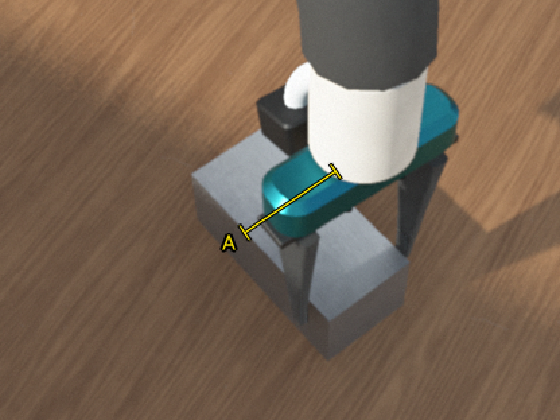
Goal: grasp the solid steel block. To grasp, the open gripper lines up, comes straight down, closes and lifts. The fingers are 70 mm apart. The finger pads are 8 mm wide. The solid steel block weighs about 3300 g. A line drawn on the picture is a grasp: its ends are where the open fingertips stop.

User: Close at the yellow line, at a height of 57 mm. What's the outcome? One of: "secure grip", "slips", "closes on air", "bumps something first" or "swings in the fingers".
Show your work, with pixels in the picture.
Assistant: Open fingertips: (244, 232) and (335, 171)
Way in: clear.
Between the pads: nothing. They close 4 mm short of it.
Answer: closes on air
